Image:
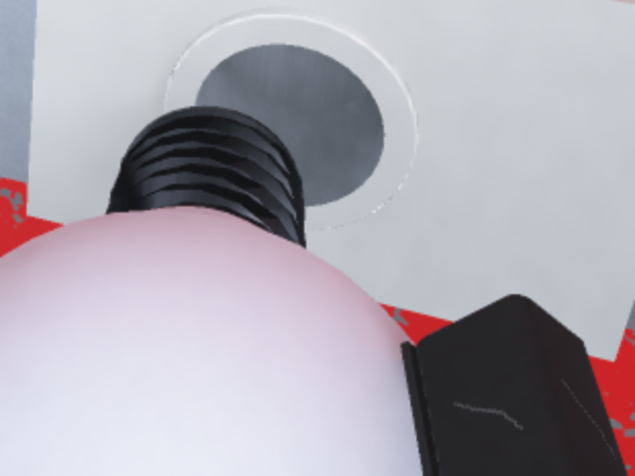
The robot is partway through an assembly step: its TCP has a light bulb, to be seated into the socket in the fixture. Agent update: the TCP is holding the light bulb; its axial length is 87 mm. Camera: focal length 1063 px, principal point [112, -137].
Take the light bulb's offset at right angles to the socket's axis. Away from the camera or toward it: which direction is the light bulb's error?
Away from the camera.
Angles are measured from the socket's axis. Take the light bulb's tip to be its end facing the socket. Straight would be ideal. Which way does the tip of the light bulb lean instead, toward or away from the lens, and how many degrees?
Away from the lens, 7°
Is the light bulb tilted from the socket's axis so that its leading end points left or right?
Left
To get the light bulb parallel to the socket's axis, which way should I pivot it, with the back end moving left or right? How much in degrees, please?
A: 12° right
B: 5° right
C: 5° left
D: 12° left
C
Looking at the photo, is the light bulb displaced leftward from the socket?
Yes
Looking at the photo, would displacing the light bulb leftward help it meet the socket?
No
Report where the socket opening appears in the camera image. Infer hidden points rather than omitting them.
[286, 127]
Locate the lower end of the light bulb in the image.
[209, 185]
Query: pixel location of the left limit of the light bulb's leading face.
[127, 164]
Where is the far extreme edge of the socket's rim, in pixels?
[267, 201]
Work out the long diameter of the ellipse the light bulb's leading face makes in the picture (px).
172 px
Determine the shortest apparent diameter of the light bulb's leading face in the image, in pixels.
150 px
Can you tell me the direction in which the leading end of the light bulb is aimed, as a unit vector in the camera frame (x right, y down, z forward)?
[0.16, -0.25, 0.96]
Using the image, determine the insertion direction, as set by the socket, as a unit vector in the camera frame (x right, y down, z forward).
[0.27, -0.34, 0.90]
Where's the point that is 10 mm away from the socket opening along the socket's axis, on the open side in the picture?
[278, 169]
